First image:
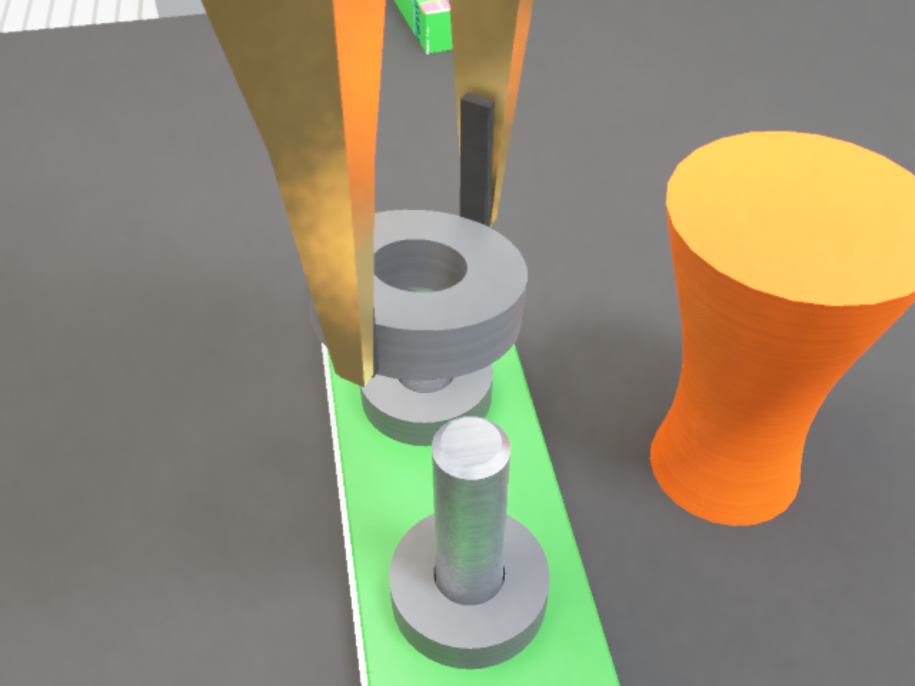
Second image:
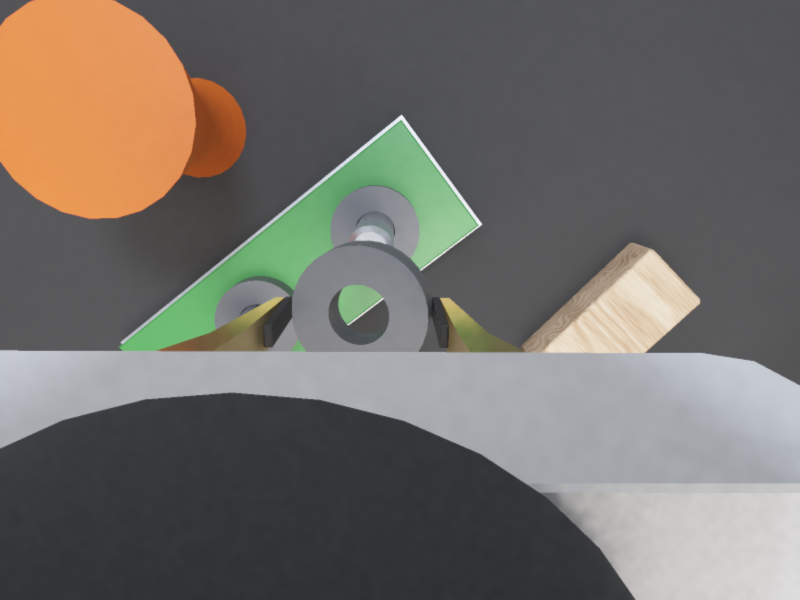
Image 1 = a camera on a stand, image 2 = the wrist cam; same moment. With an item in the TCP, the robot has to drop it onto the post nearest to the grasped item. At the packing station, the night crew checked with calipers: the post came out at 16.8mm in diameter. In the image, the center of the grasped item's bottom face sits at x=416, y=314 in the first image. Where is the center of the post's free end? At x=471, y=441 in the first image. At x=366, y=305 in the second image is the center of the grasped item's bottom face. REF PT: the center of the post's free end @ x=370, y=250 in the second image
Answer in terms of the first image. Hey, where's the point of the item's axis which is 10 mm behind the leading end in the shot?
x=418, y=270
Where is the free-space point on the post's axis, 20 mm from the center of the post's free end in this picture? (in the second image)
x=367, y=259
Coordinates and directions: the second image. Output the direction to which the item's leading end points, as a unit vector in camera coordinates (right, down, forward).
[0.16, -0.24, 0.96]
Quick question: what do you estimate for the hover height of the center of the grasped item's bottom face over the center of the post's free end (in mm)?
32.2
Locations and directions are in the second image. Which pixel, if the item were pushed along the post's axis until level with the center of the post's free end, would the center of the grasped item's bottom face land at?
x=371, y=282
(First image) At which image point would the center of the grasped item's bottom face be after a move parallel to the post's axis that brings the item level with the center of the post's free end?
x=420, y=421
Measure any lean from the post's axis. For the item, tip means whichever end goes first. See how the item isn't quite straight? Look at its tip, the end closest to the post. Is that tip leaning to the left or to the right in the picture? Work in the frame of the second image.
Right
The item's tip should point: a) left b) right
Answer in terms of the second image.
a
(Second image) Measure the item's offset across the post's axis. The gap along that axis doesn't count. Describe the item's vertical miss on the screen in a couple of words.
Too far down
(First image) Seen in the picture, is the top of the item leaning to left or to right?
right
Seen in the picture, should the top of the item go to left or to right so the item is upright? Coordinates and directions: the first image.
left
